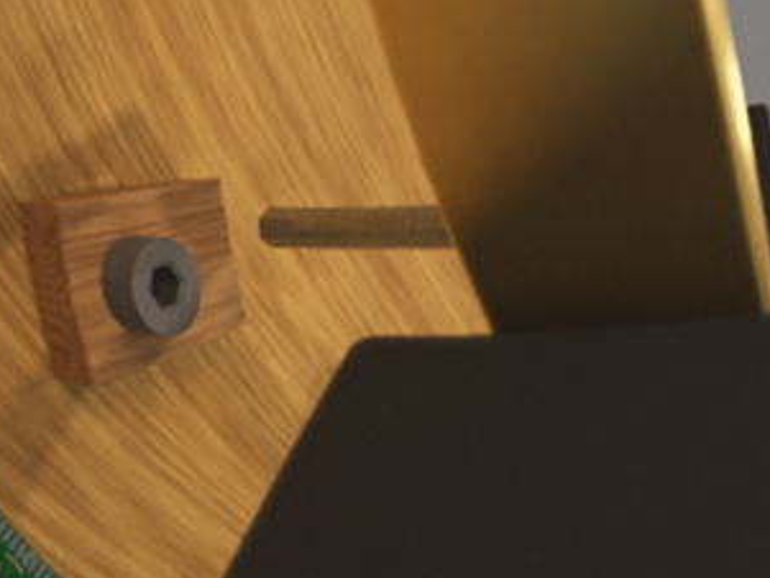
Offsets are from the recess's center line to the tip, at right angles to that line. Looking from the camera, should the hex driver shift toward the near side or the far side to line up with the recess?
Near side
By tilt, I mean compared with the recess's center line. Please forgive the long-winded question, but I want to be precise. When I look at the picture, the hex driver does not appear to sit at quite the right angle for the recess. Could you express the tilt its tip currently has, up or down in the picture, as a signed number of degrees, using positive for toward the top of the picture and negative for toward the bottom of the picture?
+2°
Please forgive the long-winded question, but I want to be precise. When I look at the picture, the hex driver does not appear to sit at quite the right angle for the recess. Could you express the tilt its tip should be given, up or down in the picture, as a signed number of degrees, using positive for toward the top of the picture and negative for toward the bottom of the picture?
-2°
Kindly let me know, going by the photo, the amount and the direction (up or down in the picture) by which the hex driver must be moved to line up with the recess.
Down, 12.2 mm
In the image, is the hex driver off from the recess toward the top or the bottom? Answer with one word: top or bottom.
top
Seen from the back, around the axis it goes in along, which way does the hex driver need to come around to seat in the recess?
Clockwise
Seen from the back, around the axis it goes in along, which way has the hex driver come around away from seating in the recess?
Counterclockwise
